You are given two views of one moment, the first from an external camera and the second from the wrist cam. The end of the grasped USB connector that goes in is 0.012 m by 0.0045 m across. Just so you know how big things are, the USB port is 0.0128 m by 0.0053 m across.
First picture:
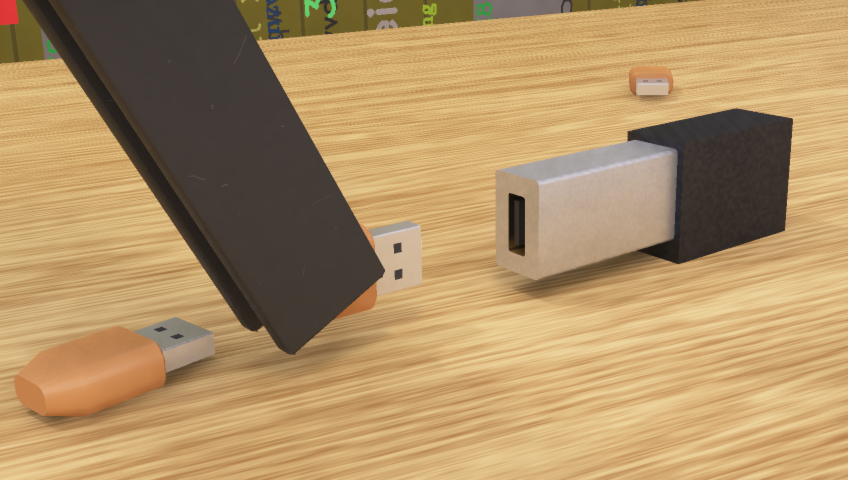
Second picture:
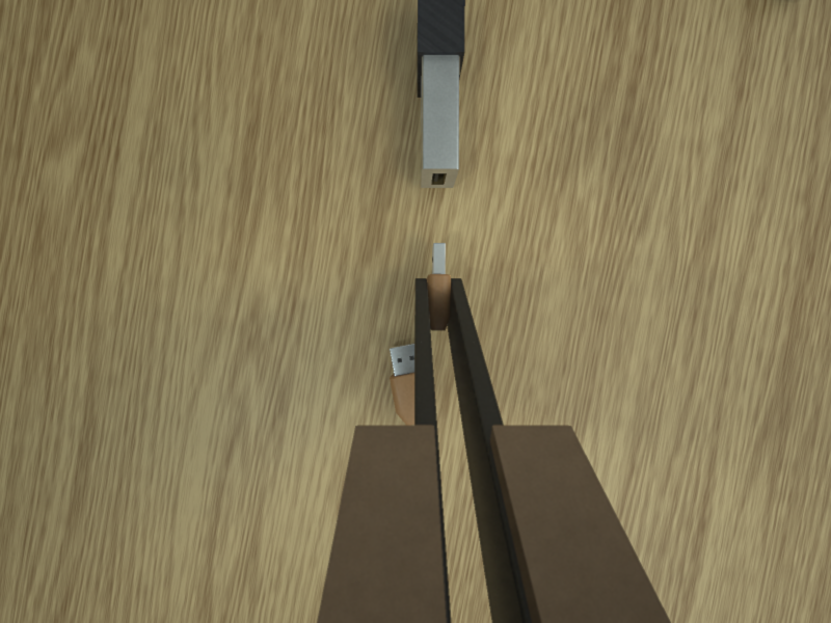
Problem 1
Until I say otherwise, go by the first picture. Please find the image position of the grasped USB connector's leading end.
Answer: (415, 252)
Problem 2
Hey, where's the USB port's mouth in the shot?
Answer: (516, 224)
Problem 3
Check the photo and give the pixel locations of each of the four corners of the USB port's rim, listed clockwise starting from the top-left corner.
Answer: (508, 192), (525, 197), (525, 257), (508, 250)
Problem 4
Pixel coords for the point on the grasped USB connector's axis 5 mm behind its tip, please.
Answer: (394, 257)
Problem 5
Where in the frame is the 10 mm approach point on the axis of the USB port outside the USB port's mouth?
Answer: (478, 234)
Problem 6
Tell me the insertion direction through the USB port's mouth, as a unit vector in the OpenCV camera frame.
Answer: [0.80, -0.20, 0.56]
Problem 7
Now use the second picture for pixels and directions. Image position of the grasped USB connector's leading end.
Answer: (438, 245)
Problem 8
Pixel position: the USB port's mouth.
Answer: (438, 179)
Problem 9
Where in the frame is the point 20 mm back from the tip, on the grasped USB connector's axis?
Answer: (438, 296)
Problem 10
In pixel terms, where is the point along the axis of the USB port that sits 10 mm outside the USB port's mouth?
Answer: (438, 204)
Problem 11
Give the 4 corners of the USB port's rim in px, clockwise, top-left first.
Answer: (432, 173), (446, 173), (444, 184), (431, 184)
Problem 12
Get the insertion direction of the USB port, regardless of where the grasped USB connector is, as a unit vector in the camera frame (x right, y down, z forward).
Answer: [0.00, -1.00, -0.02]
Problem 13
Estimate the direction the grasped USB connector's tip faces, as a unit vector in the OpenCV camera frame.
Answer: [0.00, -1.00, -0.02]
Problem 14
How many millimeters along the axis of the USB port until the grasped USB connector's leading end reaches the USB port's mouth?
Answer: 25.8 mm
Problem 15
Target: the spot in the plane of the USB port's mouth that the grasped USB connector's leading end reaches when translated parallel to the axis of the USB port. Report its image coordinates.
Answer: (438, 179)
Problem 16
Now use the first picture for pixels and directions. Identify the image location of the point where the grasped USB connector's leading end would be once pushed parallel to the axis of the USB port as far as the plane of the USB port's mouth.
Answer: (516, 226)
